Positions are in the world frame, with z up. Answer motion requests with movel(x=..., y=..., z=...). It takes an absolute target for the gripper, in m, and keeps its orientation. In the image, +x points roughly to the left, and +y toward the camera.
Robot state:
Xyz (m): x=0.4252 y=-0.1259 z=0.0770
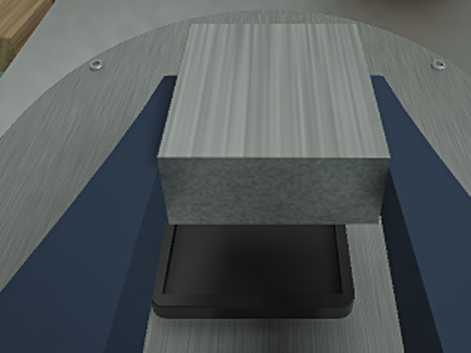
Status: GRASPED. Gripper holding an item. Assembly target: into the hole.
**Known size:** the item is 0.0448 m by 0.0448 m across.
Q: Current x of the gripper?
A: 0.4252
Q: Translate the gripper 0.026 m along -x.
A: movel(x=0.3992, y=-0.1259, z=0.0770)
